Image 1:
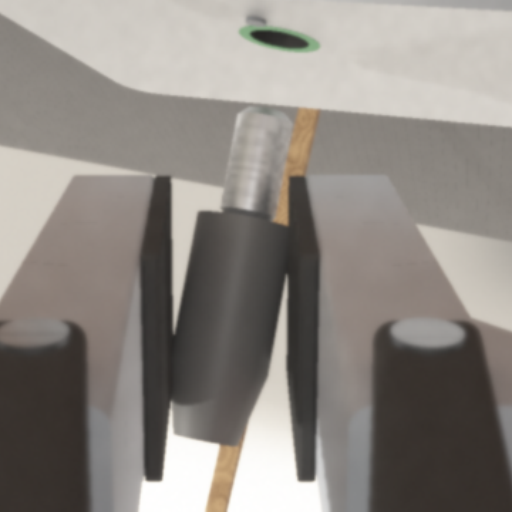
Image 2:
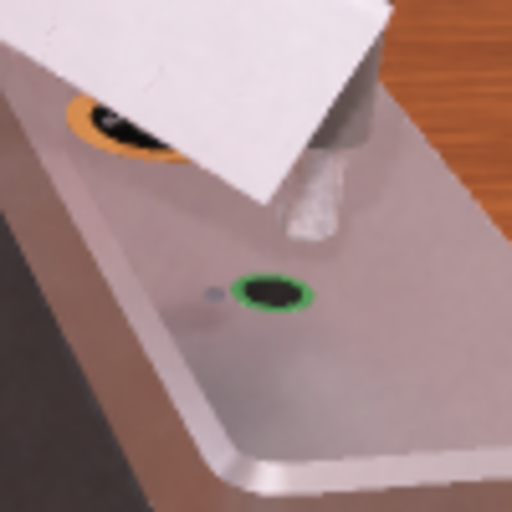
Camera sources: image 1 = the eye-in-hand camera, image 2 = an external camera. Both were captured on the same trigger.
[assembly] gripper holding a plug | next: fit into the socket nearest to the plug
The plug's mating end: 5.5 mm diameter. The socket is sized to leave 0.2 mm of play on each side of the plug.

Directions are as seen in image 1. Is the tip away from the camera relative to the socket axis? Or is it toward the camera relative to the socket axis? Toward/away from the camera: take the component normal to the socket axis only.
Away
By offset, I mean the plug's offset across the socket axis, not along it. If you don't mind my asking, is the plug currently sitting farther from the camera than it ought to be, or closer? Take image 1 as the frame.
farther
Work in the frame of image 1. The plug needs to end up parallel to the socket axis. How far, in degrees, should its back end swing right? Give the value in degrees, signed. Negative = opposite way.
-1
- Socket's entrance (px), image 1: (279, 39)
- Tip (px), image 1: (266, 111)
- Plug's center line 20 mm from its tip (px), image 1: (228, 312)
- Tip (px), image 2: (306, 233)
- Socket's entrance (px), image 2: (272, 292)
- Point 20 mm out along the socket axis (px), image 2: (292, 103)
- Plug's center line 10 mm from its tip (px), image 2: (318, 138)
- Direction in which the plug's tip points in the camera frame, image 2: [-0.12, 0.90, 0.42]
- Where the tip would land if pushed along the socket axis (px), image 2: (299, 296)
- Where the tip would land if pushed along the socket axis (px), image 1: (279, 46)
